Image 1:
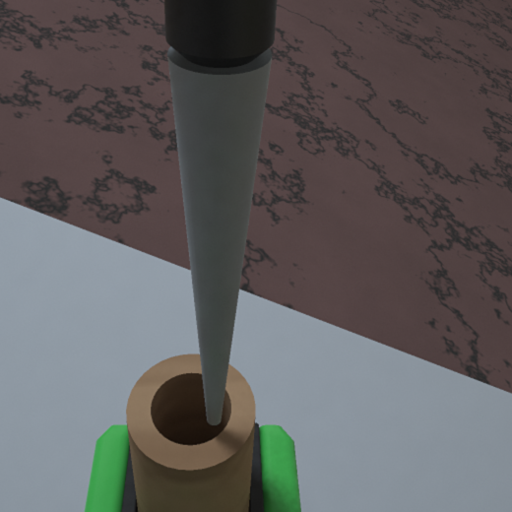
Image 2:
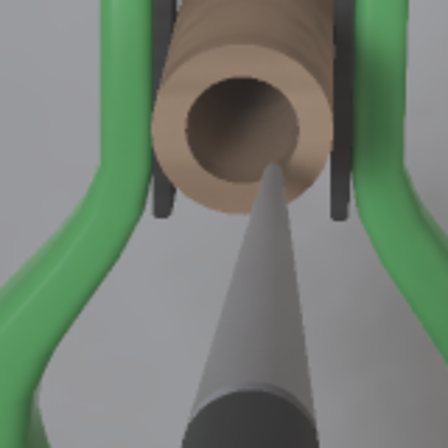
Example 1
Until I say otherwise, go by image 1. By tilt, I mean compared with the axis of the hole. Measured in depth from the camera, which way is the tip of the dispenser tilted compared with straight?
Toward the camera
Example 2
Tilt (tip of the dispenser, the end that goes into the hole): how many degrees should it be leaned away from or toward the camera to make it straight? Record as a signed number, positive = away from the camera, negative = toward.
4°
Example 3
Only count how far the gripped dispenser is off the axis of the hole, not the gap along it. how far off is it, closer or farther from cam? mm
closer, 2.3 mm
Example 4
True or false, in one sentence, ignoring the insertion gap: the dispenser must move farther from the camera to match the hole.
True, it must move farther from the camera.
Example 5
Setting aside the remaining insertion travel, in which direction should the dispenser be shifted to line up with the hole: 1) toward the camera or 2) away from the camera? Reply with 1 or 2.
2
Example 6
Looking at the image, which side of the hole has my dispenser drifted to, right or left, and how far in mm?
Right, 2.0 mm
